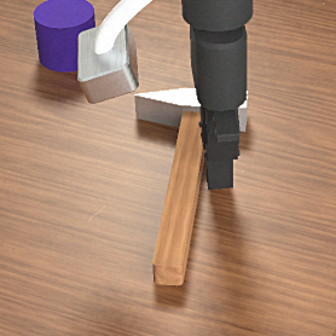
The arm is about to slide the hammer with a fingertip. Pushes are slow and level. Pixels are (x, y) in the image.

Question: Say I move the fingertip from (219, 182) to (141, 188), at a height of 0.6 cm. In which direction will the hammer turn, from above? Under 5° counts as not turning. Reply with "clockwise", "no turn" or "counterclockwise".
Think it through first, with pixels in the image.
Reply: In the image, it goes mostly left.
The center of mass is at (199, 118). Projected to the push's height, it's at (199, 124).
The push's line passes below the center of mass.
Pushing left, below the center of mass, turns it clockwise.
Answer: clockwise
